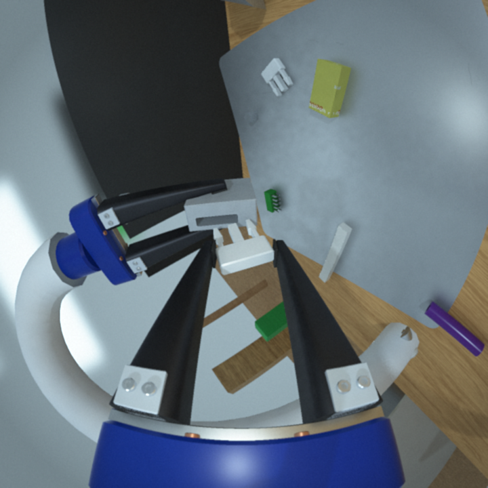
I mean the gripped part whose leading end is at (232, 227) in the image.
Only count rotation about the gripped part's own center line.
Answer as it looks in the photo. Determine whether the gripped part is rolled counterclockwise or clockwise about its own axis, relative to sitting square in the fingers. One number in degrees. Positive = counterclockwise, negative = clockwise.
6
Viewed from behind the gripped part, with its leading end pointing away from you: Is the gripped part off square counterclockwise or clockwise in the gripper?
counterclockwise
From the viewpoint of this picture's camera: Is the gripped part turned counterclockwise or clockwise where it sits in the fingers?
counterclockwise
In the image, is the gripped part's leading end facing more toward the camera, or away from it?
away
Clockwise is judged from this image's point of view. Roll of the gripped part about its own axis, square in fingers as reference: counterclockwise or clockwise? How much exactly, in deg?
counterclockwise, 6°
